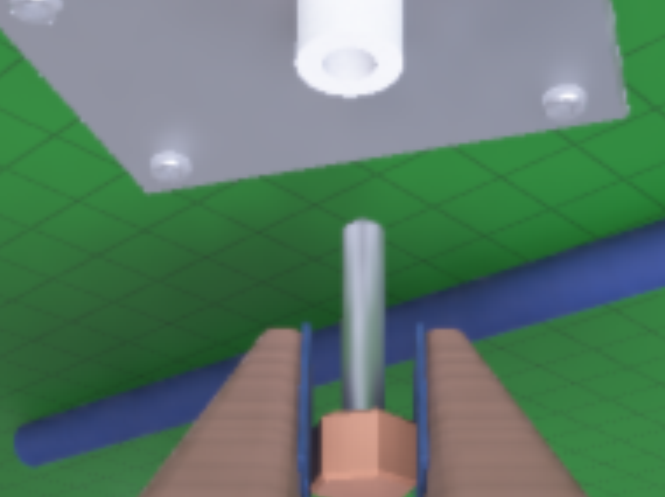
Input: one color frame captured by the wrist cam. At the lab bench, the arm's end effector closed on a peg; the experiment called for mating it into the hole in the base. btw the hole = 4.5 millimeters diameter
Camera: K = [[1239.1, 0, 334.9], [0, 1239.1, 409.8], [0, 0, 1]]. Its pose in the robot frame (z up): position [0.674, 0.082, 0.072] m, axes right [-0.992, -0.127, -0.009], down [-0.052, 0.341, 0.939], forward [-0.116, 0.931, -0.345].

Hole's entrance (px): [349, 64]
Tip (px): [363, 226]
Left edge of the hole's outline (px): [322, 64]
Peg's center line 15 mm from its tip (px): [363, 366]
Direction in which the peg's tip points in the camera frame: [0.01, -0.94, 0.34]
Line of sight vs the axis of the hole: 54 degrees
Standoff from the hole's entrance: 1.5 mm
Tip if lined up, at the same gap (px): [349, 79]
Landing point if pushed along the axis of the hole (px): [363, 213]

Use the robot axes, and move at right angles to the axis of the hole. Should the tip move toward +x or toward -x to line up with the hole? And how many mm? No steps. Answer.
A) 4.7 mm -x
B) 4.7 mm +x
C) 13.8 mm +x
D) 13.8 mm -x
B

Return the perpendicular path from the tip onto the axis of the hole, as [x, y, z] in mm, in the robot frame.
[4.7, -24.0, 0.0]

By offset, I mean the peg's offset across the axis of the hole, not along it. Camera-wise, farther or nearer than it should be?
Farther

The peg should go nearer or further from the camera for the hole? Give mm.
Nearer, 24.5 mm.

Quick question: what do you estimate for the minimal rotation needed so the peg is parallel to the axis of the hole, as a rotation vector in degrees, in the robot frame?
[0, 0, 0]

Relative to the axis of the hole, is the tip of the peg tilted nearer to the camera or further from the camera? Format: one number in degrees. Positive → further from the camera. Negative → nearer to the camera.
0
